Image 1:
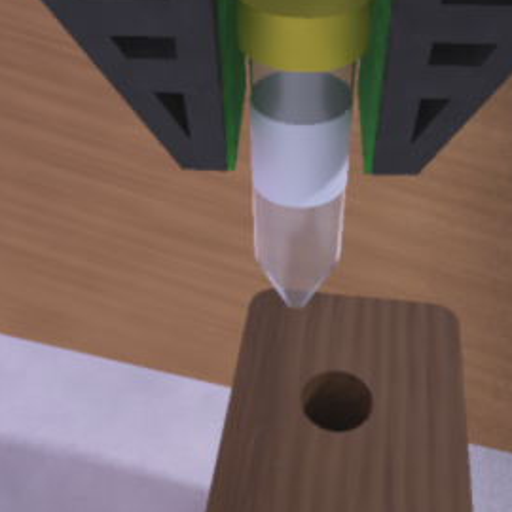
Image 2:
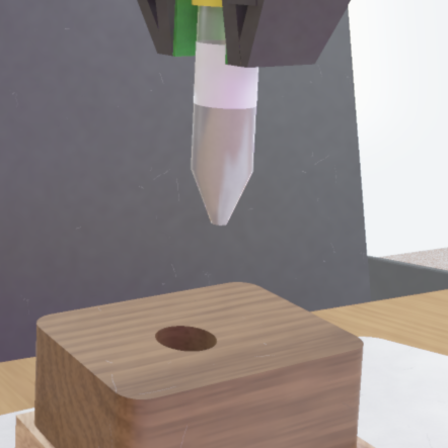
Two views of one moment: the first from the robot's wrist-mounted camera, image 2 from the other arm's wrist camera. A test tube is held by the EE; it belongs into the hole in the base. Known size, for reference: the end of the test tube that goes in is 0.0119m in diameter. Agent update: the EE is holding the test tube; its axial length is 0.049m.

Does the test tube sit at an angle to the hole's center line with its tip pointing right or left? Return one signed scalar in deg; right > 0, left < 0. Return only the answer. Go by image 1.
0

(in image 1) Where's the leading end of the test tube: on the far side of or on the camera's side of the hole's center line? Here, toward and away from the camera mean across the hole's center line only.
camera's side

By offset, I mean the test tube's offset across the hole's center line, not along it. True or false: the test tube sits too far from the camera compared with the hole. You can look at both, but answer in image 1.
False

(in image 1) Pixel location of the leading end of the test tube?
[295, 301]

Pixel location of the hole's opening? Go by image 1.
[336, 400]

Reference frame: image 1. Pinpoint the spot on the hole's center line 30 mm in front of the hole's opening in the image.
[348, 284]

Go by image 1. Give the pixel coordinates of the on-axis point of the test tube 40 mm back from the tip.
[302, 61]

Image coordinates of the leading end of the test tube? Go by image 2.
[218, 223]

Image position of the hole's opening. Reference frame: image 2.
[185, 338]

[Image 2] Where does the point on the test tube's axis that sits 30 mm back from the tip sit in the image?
[226, 71]

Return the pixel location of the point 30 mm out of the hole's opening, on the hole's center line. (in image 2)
[192, 196]

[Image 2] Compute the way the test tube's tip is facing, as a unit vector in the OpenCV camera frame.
[-0.03, 0.99, 0.11]

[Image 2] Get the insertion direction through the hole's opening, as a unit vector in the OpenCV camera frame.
[-0.03, 0.99, 0.11]

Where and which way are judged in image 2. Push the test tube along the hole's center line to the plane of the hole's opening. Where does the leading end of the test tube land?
[212, 351]

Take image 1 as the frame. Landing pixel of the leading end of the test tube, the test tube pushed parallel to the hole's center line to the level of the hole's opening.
[293, 400]
